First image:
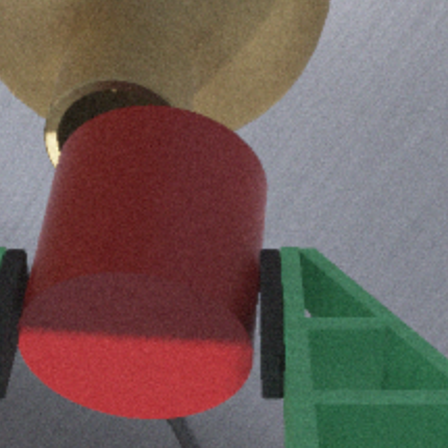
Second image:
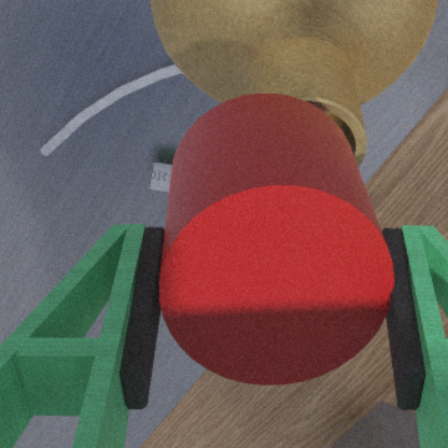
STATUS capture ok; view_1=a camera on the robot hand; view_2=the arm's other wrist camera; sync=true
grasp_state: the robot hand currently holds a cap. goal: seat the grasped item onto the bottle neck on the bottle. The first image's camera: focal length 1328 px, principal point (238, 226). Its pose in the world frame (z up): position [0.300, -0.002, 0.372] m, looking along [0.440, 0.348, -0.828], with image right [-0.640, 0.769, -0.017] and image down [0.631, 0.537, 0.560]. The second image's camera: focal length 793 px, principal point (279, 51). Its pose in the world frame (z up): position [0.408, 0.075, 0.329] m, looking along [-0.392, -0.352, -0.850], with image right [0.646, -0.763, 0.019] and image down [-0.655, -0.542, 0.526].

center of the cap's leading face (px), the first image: (162, 182)
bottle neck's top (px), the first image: (116, 141)
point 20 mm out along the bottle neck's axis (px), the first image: (95, 252)
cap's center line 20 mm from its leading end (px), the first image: (137, 337)
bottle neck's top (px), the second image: (305, 149)
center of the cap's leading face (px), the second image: (263, 177)
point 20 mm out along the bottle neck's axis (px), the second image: (314, 272)
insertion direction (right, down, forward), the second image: [-0.02, -0.53, 0.85]
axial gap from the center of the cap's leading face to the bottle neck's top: 6 mm
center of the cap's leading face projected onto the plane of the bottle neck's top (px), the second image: (263, 143)
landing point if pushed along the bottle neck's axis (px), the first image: (166, 150)
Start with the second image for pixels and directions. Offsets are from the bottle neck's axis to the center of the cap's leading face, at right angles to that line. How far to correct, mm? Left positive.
-5 mm
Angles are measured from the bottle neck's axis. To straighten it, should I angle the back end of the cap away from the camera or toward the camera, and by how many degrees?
Away from the camera, 12.6 degrees
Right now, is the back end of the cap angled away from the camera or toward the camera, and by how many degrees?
Toward the camera, 12.6 degrees
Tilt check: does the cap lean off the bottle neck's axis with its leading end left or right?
left
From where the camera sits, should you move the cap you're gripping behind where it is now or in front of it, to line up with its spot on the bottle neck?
Behind
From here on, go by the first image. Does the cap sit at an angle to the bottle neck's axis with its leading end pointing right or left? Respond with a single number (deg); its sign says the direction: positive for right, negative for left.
+1.1
